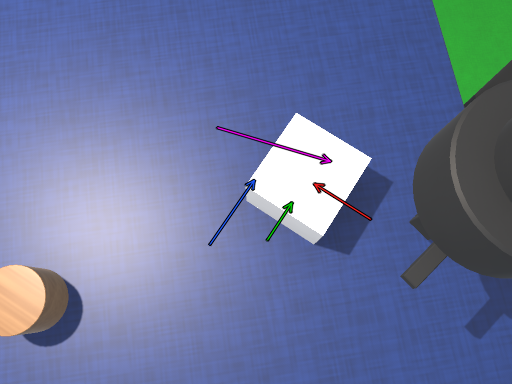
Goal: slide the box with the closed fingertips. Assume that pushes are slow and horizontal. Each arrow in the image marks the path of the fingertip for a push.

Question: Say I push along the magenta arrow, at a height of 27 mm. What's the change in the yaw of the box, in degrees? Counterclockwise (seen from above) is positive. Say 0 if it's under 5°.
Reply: -45
